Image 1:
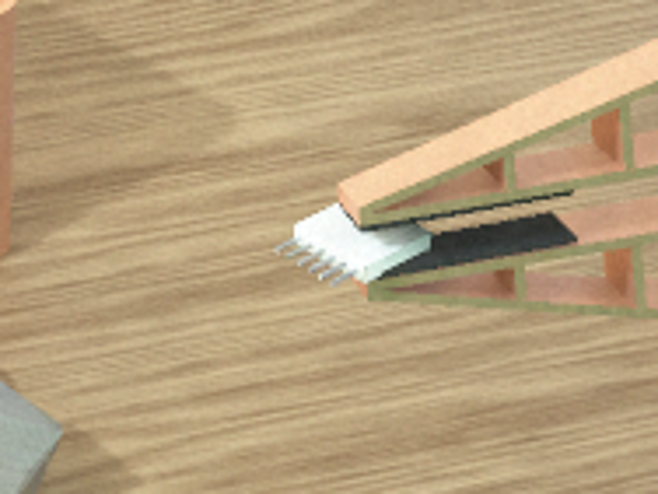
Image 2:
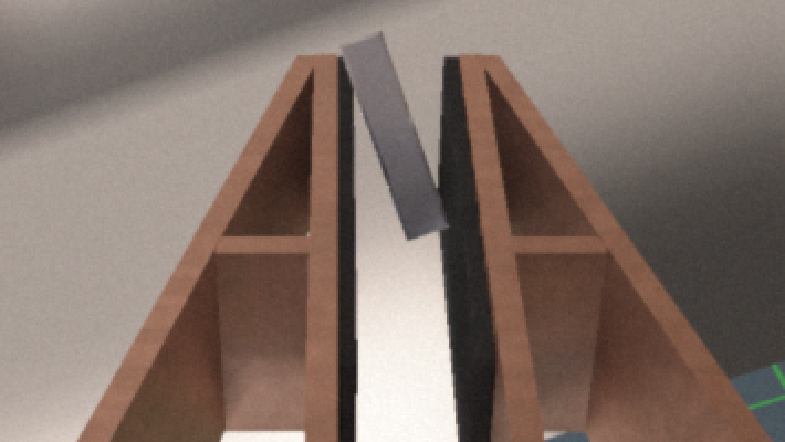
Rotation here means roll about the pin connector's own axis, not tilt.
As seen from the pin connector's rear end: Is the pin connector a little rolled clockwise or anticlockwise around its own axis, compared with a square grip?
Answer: anticlockwise
